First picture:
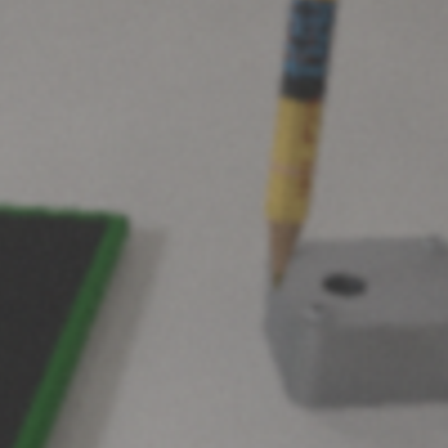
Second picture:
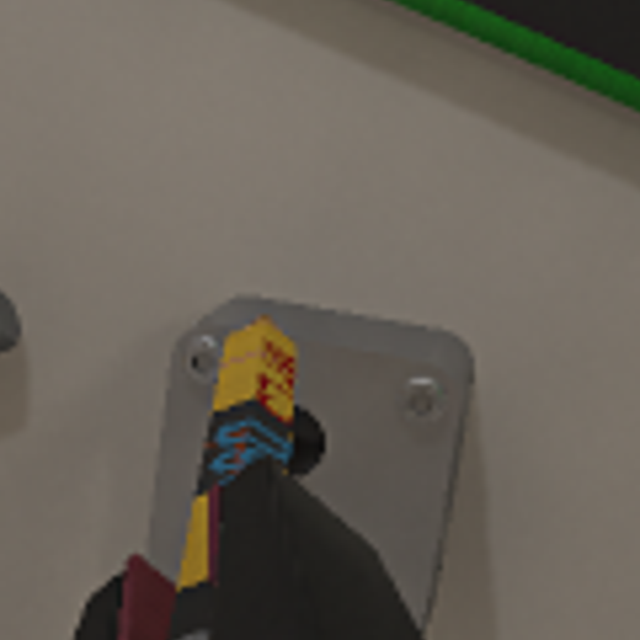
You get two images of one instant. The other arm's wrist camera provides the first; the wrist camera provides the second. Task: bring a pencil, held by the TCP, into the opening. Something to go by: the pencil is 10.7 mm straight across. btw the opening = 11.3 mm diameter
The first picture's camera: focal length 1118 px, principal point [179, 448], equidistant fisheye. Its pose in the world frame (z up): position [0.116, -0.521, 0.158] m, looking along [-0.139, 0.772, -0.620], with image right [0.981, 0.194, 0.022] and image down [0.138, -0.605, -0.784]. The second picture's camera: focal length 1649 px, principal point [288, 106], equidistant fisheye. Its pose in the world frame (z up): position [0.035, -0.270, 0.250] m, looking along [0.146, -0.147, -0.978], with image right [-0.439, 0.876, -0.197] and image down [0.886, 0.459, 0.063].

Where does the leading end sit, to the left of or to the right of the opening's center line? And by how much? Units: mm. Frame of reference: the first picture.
Left, 16.2 mm
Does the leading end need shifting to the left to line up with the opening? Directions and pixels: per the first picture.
No
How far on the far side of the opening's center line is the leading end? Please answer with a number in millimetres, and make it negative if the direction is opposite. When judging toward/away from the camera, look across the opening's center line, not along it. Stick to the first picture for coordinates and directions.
-10.0
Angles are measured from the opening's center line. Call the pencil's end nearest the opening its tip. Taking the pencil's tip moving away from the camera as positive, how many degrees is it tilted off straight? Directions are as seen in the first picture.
-12°
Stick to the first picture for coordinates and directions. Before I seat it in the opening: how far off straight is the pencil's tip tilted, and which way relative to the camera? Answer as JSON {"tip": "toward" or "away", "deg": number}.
{"tip": "toward", "deg": 12}
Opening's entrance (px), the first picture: [344, 285]
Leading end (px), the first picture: [276, 288]
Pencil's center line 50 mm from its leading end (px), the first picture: [304, 79]
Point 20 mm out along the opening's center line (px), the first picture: [353, 211]
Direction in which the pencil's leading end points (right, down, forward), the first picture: [-0.10, 0.89, 0.45]
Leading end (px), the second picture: [265, 317]
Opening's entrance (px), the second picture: [287, 441]
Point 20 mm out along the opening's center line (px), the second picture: [257, 480]
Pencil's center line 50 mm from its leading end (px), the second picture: [246, 455]
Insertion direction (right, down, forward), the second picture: [0.20, -0.06, 0.98]
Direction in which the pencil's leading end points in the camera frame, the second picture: [0.03, -0.19, 0.98]
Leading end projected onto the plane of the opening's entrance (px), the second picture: [269, 313]
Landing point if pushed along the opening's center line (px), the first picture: [275, 298]
